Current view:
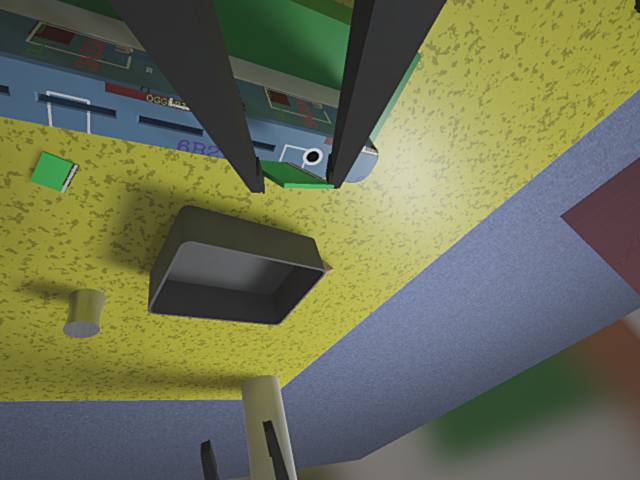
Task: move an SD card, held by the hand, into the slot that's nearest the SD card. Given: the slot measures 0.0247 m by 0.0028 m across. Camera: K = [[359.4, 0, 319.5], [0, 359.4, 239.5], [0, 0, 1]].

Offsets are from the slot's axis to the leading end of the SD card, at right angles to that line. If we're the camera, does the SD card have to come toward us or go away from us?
toward us
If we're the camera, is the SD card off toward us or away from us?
away from us
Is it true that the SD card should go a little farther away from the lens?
No
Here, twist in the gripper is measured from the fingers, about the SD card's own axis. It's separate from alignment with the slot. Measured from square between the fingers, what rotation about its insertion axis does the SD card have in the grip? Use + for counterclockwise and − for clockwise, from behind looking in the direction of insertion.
-17°
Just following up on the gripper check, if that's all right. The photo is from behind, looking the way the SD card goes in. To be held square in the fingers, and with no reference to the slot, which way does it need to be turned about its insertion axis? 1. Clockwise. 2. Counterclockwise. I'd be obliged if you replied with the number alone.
2
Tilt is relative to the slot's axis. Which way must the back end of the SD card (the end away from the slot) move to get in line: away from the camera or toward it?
Away from the camera
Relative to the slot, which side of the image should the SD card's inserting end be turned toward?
Right
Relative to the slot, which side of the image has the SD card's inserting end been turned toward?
Left
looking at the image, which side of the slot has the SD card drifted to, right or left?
right
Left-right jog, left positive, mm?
6.5 mm
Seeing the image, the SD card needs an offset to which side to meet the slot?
The left
